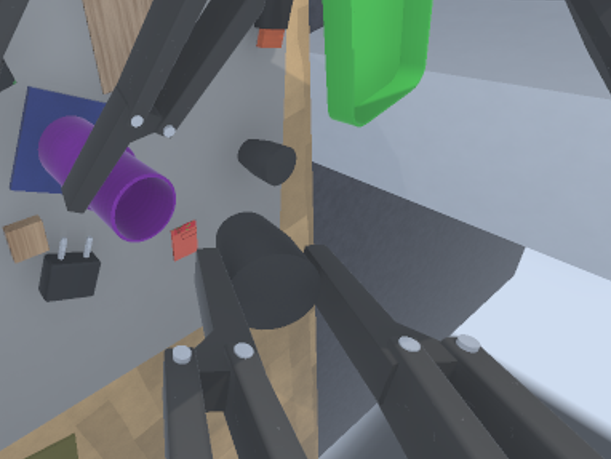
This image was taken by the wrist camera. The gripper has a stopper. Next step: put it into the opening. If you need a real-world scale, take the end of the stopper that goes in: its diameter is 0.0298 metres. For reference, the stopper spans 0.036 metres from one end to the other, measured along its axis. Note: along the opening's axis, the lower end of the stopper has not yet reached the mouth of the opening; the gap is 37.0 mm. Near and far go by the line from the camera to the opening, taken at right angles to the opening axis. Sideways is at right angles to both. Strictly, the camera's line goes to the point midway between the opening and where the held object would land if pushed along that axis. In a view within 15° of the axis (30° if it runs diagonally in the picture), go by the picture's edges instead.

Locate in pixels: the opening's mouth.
(145, 209)
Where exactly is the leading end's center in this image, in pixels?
(243, 236)
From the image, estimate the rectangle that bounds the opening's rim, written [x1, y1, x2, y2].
[114, 177, 173, 239]
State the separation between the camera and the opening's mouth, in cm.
18.5 cm
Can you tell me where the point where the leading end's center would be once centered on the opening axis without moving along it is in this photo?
(195, 250)
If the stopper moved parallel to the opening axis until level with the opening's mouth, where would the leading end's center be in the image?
(189, 200)
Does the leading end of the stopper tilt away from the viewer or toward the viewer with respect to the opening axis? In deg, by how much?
21.3° away
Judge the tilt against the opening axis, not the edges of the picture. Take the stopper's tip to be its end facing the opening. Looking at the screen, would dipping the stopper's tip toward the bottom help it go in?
Yes
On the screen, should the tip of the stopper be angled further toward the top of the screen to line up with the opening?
No
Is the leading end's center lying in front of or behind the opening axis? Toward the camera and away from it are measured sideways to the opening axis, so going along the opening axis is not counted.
Behind
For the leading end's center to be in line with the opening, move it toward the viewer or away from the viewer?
Toward
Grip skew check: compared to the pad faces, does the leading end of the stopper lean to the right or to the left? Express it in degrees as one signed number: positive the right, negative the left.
0.0
